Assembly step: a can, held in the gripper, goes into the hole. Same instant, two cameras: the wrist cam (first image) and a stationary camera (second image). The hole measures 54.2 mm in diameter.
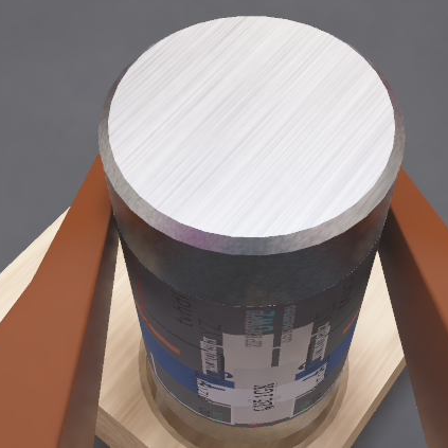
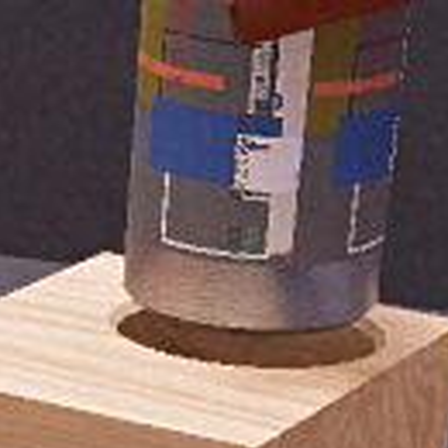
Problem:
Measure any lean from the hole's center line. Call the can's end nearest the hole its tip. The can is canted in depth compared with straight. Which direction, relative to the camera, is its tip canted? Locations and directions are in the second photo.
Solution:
Away from the camera
